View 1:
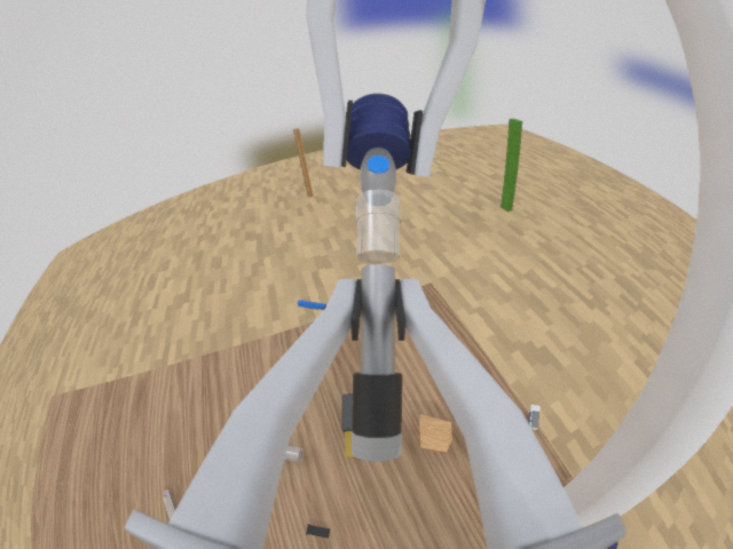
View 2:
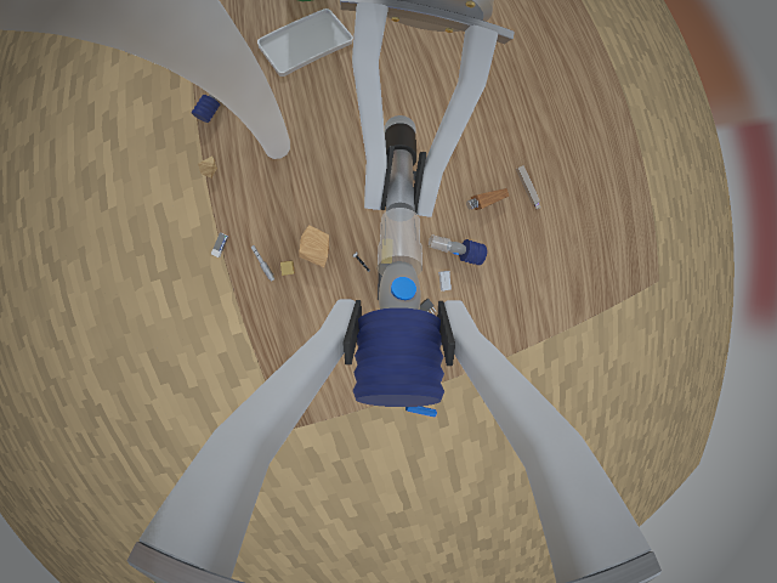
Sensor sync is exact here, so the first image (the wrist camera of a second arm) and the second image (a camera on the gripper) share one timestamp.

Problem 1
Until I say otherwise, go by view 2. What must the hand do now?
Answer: It's lined up and straight, so push it straight on.
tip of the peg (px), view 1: (378, 269)
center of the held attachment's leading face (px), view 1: (378, 257)
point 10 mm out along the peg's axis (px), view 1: (378, 248)
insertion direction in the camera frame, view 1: [-0.01, 0.97, -0.25]
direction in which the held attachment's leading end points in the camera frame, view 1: [-0.01, 0.97, -0.25]
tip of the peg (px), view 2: (400, 212)
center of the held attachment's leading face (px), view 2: (400, 220)
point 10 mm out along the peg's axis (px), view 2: (400, 226)
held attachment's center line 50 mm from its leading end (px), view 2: (399, 307)
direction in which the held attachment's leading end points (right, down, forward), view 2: [0.02, -0.88, 0.47]
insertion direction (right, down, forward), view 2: [0.02, -0.88, 0.47]
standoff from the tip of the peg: 6 mm
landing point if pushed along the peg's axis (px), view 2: (400, 212)
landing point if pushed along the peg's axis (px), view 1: (378, 269)

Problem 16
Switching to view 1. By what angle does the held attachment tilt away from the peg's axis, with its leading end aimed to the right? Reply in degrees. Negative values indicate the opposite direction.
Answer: 0
